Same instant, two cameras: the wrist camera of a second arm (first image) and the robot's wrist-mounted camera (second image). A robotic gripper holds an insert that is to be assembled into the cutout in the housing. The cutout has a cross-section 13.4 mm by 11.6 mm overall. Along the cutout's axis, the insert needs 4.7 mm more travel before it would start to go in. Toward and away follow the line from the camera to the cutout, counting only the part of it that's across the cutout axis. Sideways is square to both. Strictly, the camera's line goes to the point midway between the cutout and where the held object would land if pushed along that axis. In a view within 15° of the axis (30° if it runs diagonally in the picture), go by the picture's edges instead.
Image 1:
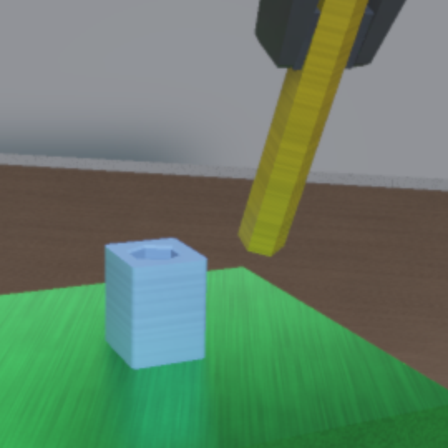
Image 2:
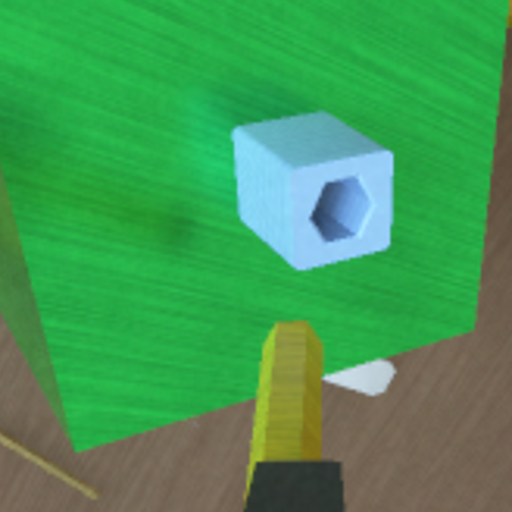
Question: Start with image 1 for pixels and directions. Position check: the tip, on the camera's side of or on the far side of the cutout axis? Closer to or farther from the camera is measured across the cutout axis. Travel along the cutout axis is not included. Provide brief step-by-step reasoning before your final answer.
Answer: Image 1: tip at (260, 239), cutout at (155, 252)
Image 2: tip at (293, 344), cutout at (343, 211)
Let g be the gap along the axis, d the offset away from image 1's camera, and s the offset to the right in image 1
s ≈ 26.4 mm
In image 1 it looks 3.2 mm out along the axis: 0.96 g + 0.27 d - 0.02 s = 3.2
In image 2 it looks 6.1 mm out along the axis: 0.59 g + 0.77 d + 0.22 s = 6.1
Solving: g = 4.8 mm, d = -3.3 mm
So: Camera's side

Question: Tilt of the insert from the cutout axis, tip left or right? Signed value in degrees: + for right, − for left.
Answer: -10

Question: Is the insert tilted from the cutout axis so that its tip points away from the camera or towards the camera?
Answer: Away
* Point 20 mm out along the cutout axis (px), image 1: (155, 174)
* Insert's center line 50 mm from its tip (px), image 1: (315, 69)
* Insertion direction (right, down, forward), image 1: [-0.02, 0.98, 0.20]
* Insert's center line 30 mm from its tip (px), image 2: (287, 432)
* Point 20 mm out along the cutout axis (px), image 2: (398, 252)
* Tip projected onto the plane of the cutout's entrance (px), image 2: (282, 333)
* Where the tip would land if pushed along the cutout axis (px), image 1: (260, 258)
